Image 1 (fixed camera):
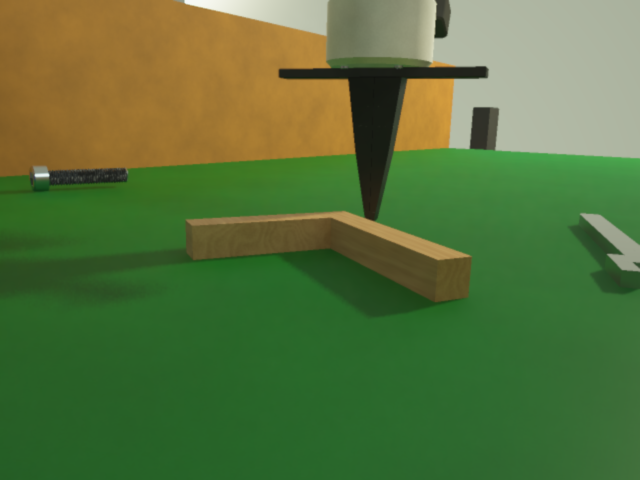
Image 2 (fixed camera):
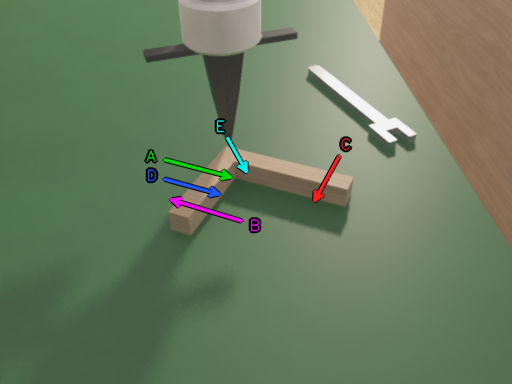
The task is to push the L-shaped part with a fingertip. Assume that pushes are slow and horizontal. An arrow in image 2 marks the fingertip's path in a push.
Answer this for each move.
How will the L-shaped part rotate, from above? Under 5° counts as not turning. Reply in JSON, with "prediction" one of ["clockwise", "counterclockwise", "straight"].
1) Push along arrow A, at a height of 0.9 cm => {"prediction": "straight"}
